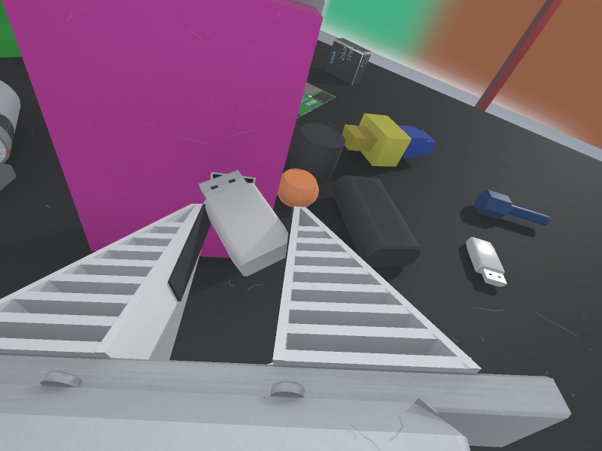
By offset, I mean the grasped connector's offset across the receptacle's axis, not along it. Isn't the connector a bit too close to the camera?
Yes

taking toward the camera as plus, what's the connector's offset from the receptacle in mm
+5.5 mm

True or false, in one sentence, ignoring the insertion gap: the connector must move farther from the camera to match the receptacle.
True, it must move farther from the camera.

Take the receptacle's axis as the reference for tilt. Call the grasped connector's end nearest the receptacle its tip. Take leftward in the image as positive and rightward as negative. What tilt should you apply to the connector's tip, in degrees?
-24°

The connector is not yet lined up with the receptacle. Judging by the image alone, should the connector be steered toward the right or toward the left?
Toward the right

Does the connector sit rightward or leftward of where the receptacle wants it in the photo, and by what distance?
Leftward, 4.7 mm

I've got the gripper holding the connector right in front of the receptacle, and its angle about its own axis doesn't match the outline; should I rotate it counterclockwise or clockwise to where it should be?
Rotate it 15° clockwise.

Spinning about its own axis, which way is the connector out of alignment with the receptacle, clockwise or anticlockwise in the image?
It's out anticlockwise.
